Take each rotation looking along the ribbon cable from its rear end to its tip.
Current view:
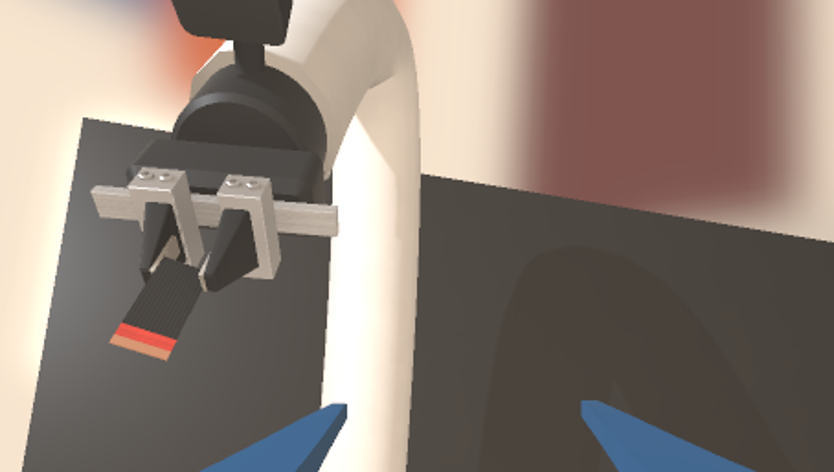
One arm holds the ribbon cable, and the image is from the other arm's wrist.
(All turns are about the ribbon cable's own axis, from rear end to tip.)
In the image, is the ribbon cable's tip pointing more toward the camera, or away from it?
toward

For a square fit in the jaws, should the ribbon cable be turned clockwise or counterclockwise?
clockwise

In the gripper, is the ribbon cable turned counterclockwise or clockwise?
counterclockwise
